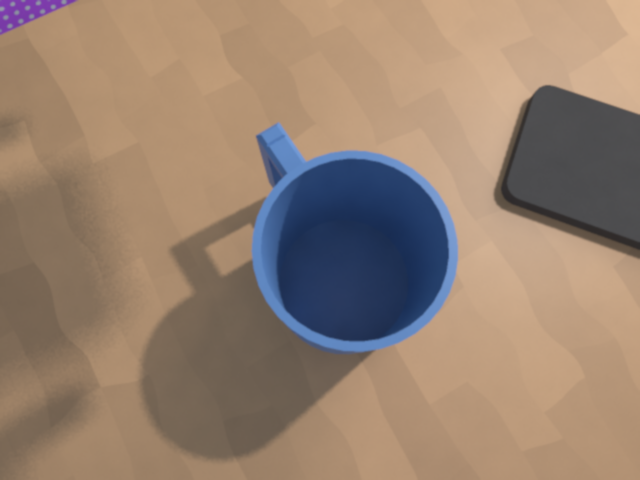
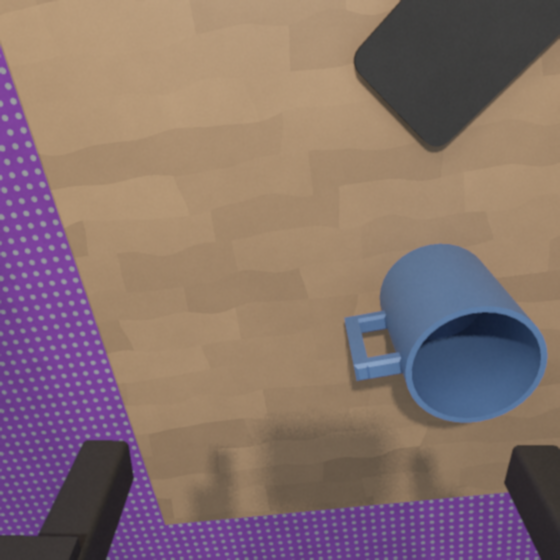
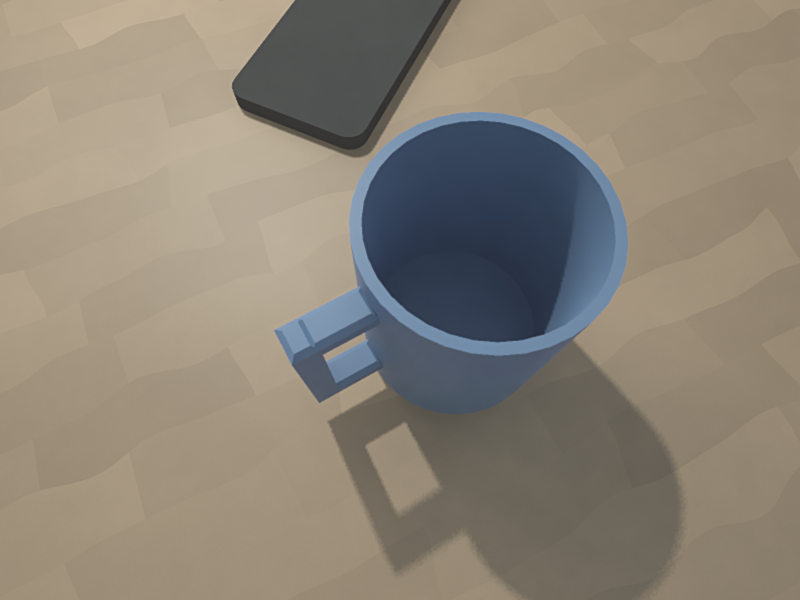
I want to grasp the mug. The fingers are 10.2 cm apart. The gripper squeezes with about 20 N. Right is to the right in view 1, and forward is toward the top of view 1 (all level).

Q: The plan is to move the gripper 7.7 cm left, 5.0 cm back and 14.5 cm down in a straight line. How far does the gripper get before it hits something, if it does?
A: About 16.4 cm
